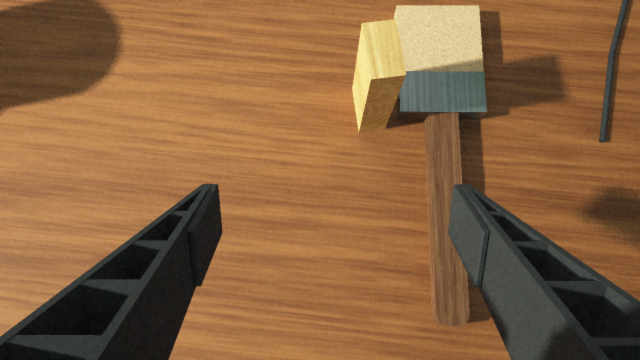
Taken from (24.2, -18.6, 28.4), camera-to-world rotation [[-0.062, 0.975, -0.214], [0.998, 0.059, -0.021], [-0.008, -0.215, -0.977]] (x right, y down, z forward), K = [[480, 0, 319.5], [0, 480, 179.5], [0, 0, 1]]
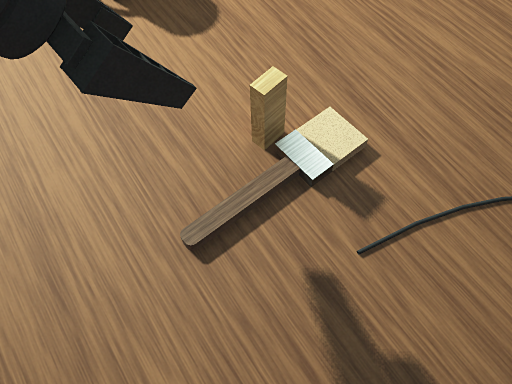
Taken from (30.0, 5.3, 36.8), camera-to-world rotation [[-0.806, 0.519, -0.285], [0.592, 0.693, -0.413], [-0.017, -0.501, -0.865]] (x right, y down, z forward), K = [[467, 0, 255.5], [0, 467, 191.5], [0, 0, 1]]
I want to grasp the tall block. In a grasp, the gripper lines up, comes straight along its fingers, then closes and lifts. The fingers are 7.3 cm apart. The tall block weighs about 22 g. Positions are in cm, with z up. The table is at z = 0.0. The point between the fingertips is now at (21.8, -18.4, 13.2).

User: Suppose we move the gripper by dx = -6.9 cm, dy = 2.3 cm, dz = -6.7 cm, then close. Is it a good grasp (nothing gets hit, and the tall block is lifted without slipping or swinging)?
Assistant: Yes.

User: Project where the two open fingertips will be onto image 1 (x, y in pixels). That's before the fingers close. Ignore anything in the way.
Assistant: (311, 93) and (462, 93)
